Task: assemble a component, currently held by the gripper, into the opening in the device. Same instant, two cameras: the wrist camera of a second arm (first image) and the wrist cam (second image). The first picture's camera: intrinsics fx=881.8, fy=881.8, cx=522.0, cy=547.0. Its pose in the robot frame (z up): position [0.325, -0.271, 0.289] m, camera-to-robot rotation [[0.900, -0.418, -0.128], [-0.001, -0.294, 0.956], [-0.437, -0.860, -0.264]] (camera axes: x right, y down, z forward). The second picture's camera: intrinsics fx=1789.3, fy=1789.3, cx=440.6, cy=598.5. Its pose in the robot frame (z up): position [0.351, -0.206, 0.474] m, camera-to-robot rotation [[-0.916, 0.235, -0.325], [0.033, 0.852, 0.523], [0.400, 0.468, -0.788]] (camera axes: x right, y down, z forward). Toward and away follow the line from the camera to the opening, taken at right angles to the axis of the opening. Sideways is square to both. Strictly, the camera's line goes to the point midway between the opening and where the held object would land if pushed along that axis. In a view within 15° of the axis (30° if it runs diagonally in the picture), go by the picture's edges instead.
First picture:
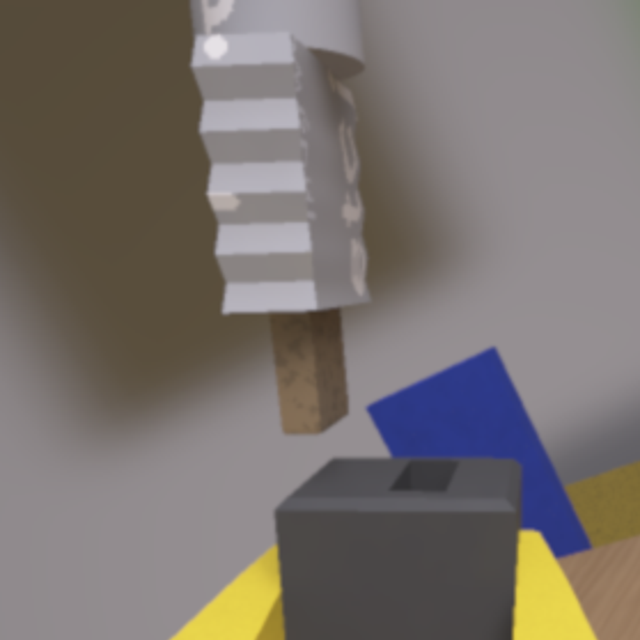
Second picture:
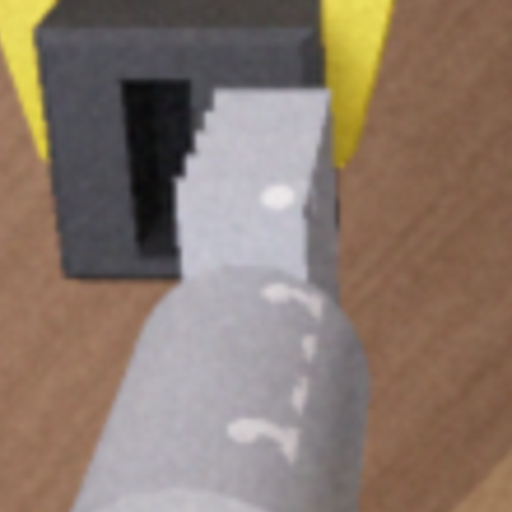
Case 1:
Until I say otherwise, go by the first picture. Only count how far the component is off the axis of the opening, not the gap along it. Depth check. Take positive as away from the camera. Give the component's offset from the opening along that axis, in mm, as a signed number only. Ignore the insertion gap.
+5.0
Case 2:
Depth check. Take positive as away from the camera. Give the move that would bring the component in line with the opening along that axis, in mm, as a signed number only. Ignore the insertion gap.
-5.0
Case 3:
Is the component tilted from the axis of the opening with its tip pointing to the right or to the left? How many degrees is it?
Right, 2°
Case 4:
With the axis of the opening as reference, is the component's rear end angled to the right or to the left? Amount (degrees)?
Left, 2°
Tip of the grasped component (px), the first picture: [318, 424]
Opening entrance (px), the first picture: [426, 474]
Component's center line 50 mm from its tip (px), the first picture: [282, 55]
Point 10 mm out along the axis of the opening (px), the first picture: [424, 408]
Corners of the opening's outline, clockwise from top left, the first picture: [410, 460], [460, 460], [446, 491], [387, 491]
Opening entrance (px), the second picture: [162, 170]
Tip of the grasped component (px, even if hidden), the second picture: [294, 207]
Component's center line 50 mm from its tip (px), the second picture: [250, 389]
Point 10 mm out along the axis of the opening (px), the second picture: [147, 198]
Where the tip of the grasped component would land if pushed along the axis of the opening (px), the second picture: [301, 186]
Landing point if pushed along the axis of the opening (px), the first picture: [321, 471]
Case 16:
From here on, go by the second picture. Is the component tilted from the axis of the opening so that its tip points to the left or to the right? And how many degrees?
Left, 2°
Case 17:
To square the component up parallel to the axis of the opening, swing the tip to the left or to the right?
Right
